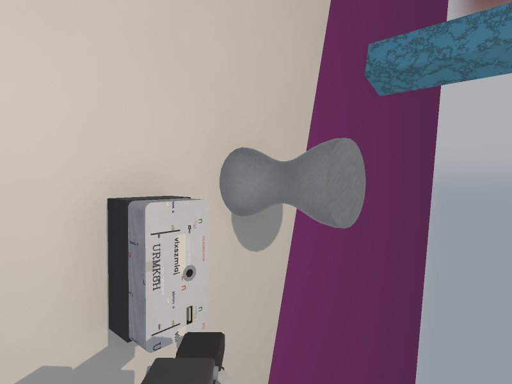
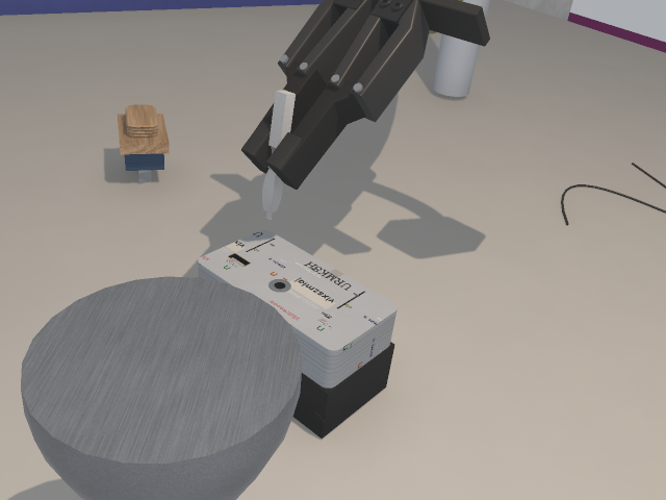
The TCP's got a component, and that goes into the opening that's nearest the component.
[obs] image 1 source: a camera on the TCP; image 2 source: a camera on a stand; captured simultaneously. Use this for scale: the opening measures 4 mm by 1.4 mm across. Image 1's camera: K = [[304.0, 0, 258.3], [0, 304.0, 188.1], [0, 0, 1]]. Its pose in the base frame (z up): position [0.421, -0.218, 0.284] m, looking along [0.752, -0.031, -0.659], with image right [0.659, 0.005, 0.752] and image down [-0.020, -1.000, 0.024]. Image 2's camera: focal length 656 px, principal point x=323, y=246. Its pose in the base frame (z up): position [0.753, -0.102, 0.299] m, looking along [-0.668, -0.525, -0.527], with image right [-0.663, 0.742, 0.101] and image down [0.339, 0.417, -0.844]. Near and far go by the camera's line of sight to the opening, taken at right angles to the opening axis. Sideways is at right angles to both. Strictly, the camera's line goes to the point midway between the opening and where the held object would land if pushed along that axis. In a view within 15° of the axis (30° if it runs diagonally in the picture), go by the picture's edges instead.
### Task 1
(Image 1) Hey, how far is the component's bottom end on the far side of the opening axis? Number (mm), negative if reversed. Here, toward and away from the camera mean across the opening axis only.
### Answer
+3

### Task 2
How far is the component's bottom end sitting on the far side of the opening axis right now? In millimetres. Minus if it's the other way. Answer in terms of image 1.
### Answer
+3
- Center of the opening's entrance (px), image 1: x=159, y=327

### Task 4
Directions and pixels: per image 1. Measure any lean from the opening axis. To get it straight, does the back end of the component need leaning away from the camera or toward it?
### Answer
Away from the camera
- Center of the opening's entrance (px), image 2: x=271, y=244
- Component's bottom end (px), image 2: x=268, y=218

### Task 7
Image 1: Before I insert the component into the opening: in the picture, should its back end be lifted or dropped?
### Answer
Lifted

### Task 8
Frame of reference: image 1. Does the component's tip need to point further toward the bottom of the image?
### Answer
Yes
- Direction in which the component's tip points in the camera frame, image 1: [-0.64, -0.08, 0.76]
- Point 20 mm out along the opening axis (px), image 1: x=176, y=337
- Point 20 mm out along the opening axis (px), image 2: x=273, y=213
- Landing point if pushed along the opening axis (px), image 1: x=162, y=328
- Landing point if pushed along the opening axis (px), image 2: x=266, y=244
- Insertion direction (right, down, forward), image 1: [-0.75, -0.02, 0.66]
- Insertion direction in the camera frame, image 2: [-0.10, 0.84, 0.53]

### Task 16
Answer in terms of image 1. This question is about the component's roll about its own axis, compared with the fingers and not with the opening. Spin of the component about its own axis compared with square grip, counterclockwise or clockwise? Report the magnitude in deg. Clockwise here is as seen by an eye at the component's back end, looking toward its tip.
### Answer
Can't tell exactly from this view: somewhere between 5.0° clockwise and 33.0° counterclockwise. A closer look or another angle would help.
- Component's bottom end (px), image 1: x=176, y=336

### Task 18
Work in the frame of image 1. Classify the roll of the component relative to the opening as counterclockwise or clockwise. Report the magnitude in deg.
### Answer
Can't tell exactly from this view: probably between 15.0° clockwise and 24.0° counterclockwise. A closer look or another angle would help.
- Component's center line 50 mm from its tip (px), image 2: x=280, y=129
